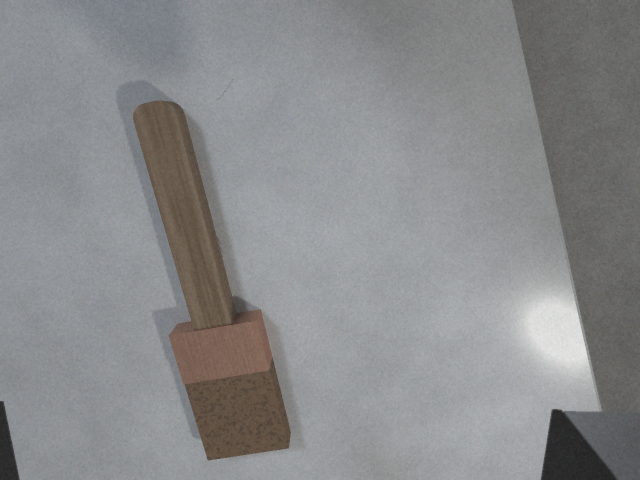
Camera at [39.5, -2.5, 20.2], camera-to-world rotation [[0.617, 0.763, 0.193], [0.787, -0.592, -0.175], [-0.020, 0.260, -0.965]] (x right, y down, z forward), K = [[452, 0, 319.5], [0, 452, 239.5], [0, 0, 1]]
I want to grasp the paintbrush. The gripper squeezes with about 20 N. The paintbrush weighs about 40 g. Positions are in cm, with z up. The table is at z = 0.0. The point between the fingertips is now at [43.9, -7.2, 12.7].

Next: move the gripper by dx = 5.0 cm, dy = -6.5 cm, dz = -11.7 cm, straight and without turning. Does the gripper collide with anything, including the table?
No.

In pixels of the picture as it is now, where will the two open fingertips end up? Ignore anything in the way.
[160, 416] and [372, 419]

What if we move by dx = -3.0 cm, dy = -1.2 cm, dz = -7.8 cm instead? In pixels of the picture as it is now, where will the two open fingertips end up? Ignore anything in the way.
[75, 254] and [368, 257]

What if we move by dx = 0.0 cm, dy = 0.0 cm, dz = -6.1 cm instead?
[139, 316] and [458, 320]

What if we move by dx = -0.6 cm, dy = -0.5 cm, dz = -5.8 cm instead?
[110, 315] and [435, 318]

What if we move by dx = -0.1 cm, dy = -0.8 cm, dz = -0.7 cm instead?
[7, 437] and [494, 445]

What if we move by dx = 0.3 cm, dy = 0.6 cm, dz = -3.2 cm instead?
[117, 359] and [513, 364]

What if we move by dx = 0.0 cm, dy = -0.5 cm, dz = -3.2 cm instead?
[81, 373] and [470, 378]
